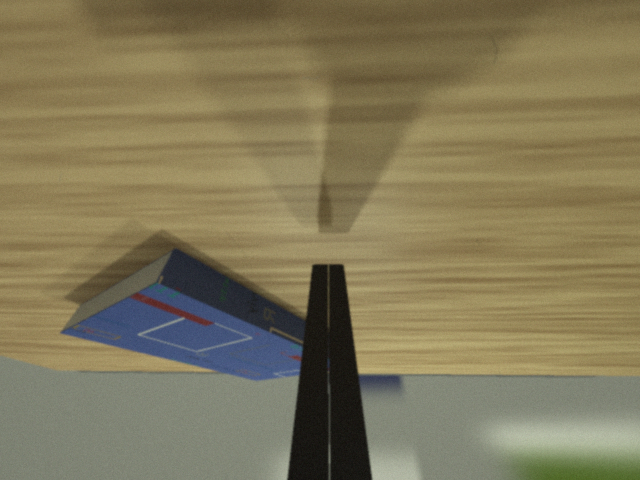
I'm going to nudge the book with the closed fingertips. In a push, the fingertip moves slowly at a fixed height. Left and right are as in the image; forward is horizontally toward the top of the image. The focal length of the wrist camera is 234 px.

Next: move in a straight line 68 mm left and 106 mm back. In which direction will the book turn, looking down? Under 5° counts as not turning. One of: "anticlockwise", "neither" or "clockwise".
neither

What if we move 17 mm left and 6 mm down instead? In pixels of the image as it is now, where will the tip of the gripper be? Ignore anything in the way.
[289, 257]

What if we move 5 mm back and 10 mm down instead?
[327, 257]

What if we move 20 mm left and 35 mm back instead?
[290, 304]

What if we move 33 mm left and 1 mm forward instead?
[252, 267]

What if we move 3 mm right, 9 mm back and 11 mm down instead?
[333, 261]

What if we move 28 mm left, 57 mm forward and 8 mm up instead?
[217, 160]
